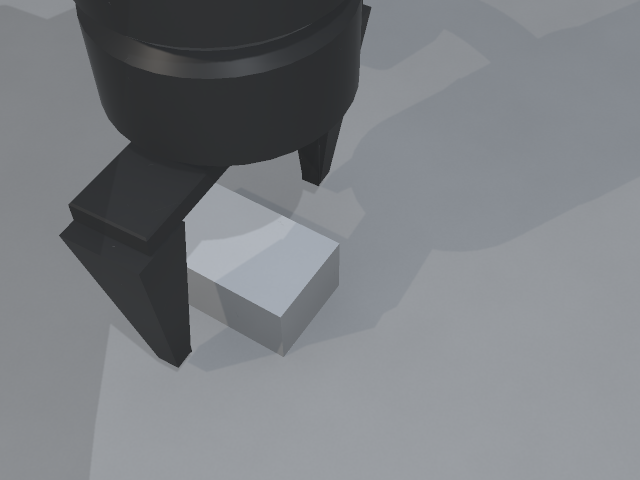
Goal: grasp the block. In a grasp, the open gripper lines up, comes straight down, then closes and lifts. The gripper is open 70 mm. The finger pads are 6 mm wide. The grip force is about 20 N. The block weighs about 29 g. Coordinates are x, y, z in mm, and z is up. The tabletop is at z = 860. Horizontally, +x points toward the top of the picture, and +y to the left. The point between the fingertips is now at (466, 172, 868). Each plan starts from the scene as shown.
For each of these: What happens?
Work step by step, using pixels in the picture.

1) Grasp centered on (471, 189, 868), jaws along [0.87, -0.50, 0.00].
Open fingertips: (125, 328) and (260, 170)
Their height above the table: 8 mm
Way in: clear.
The fingers overlap it by 12 mm from their tips.
Width at the pads: 29 mm
Once gripped, the pads press on it head-on.
Weight: about 29 g
Center of mass: (232, 259), 13 mm horizontally from the middle of where it's gripped
The pads can hold that.
Answer: It's held firmly, and lifts cleanly.

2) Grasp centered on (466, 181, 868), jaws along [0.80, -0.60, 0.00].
Open fingertips: (139, 337) and (294, 187)
Their height above the table: 8 mm
Way in: clear.
The fingers overlap it by 12 mm from their tips.
Width at the pads: 29 mm
Once gripped, the pads press on it head-on.
Weight: about 29 g
Center of mass: (232, 259), 4 mm horizontally from the middle of where it's gripped
The pads can hold that.
Answer: It's held firmly, and lifts cleanly.

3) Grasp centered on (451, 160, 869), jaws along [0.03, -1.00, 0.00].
Open fingertips: (168, 299) and (413, 292)
Their height above the table: 9 mm
Way in: clear.
The fingers overlap it by 11 mm from their tips.
They meet a corner or a slope.
That's too steep for friction to hold.
Answer: It slips out as the fingers close.

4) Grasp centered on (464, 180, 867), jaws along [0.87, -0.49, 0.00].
Open fingertips: (153, 351) and (285, 187)
Their height above the table: 7 mm
Way in: clear.
The fingers overlap it by 13 mm from their tips.
Width at the pads: 29 mm
Once gripped, the pads press on it head-on.
Weight: about 29 g
Center of mass: (232, 259), 3 mm horizontally from the middle of where it's gripped
The pads can hold that.
Answer: It's held firmly, and lifts cleanly.

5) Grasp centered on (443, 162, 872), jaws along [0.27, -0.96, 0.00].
Open fingertips: (159, 345) and (404, 286)
Their height above the table: 12 mm
Way in: clear.
The fingers overlap it by 8 mm from their tips.
They meet a corner or a slope.
That's too steep for friction to hold.
Answer: It slips out as the fingers close.
